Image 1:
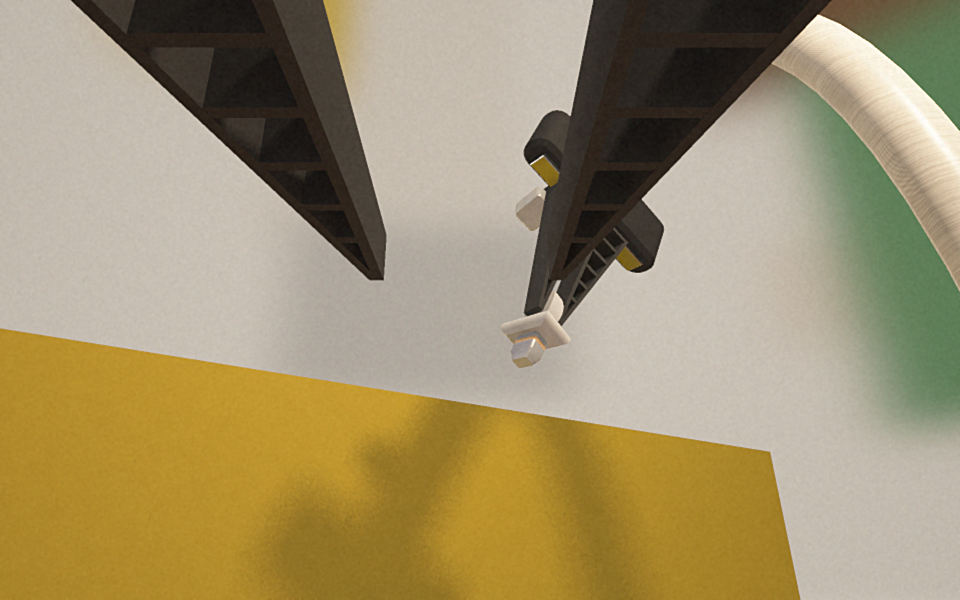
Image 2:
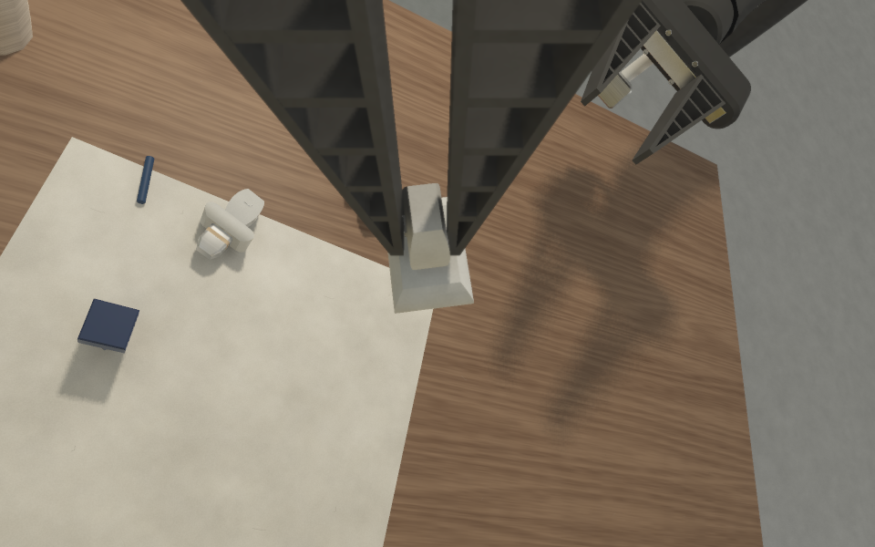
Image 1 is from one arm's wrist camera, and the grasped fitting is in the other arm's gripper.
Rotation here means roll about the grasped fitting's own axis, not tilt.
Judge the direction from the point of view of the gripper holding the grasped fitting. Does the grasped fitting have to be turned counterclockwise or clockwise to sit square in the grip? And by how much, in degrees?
Clockwise, 7.5°
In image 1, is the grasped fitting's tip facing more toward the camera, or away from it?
Toward
